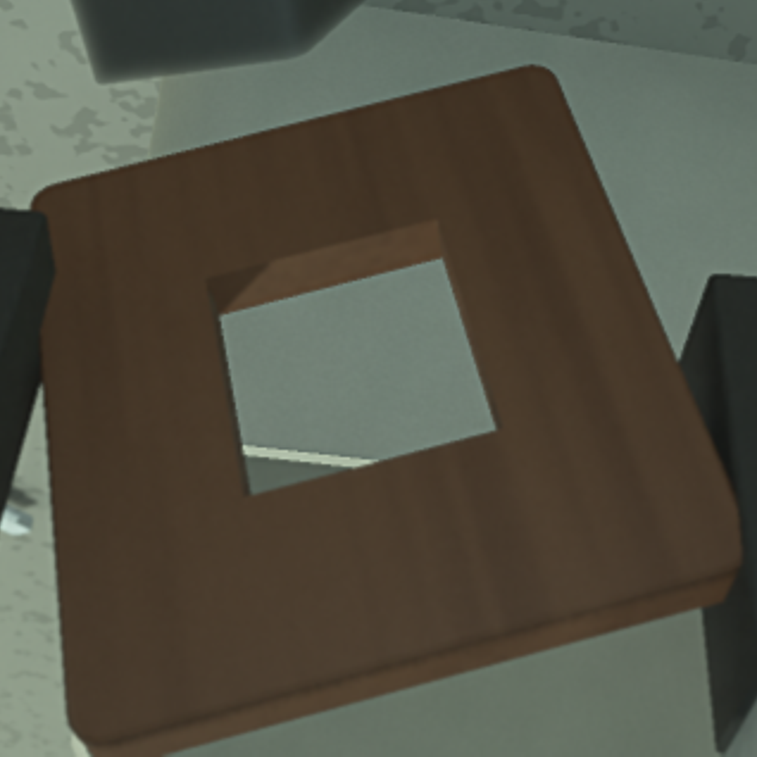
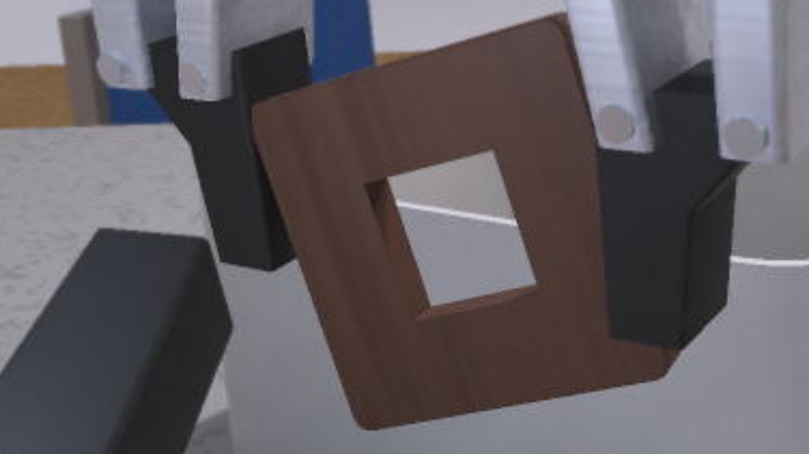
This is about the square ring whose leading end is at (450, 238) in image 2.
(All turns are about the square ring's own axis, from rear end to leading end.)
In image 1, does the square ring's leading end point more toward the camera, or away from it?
Toward
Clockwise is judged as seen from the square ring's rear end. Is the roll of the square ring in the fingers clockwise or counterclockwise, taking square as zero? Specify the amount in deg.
17.2° clockwise
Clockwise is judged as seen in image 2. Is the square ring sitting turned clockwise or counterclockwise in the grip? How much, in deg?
17.2° counterclockwise
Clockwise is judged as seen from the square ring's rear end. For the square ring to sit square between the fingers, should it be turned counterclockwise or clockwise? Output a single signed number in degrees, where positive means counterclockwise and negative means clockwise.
17.2
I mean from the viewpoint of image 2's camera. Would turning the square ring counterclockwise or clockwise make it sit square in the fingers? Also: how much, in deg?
17.2° clockwise
